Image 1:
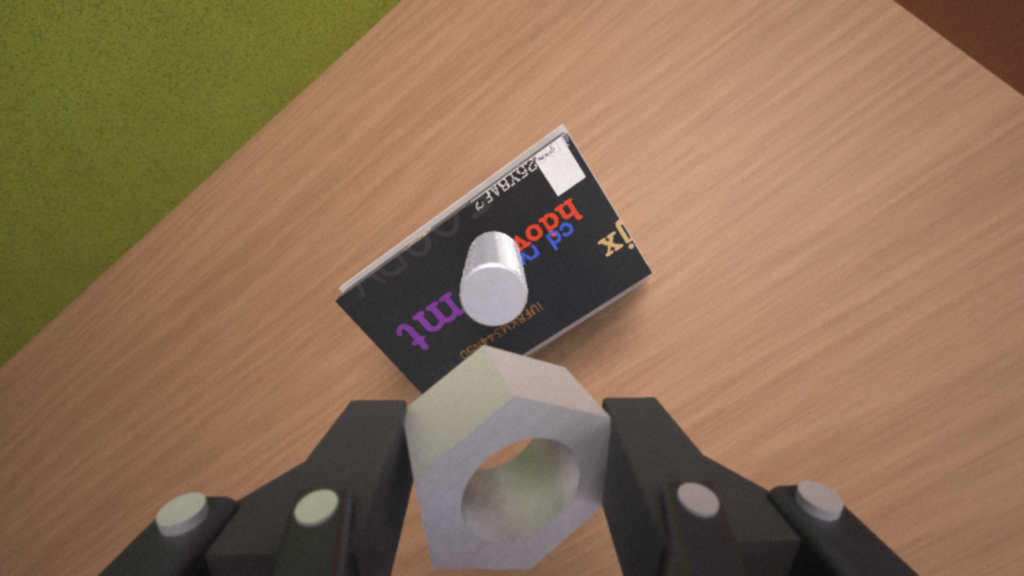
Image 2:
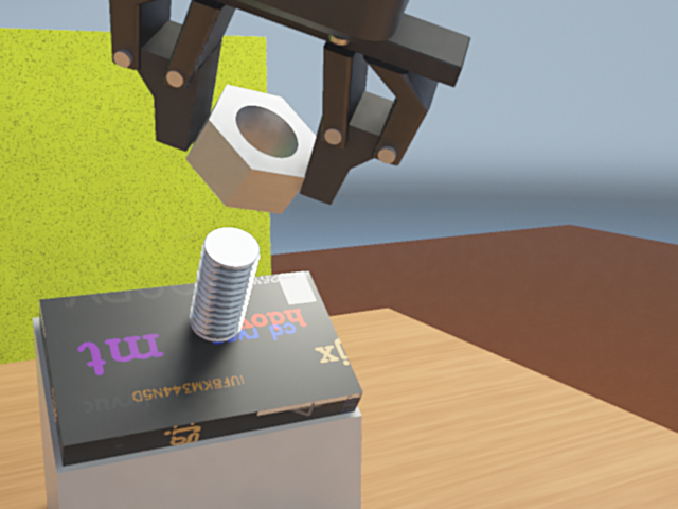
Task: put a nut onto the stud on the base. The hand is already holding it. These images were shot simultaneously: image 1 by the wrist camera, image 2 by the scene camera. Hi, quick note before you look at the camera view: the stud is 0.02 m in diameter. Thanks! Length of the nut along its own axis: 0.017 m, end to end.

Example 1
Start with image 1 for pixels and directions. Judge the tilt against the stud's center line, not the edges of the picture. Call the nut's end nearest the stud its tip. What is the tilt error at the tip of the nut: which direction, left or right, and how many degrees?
Left, 17°
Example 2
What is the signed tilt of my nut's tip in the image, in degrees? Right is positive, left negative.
-17°
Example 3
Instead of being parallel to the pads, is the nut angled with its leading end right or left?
left
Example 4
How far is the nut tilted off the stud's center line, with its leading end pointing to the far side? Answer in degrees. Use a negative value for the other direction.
1
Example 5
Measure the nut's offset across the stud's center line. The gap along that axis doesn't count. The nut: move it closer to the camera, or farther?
Closer
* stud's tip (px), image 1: (493,296)
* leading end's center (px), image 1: (492,426)
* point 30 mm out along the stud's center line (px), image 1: (493,347)
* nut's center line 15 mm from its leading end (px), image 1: (518,482)
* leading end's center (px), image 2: (241,169)
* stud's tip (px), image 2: (232,246)
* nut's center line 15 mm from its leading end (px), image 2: (264,135)
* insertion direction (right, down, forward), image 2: [-0.25, 0.70, 0.67]
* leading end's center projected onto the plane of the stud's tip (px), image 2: (220,266)
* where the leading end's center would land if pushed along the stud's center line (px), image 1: (493,330)
